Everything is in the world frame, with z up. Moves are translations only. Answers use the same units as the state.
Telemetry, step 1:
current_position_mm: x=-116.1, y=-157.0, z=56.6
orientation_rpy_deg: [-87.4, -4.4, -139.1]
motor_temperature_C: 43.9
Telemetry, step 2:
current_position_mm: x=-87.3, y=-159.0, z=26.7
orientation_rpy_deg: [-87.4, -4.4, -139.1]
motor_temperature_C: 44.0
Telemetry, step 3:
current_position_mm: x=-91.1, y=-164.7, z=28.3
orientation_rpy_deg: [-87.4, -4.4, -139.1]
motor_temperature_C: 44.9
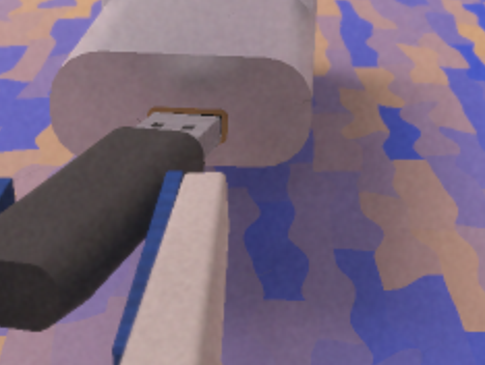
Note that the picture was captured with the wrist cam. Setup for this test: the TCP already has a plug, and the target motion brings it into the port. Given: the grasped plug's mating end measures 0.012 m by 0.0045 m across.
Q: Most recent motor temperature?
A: 44.9 C

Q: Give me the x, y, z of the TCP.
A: x=-91.1, y=-164.7, z=28.3

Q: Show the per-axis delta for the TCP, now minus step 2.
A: x=-3.8, y=-5.7, z=1.6
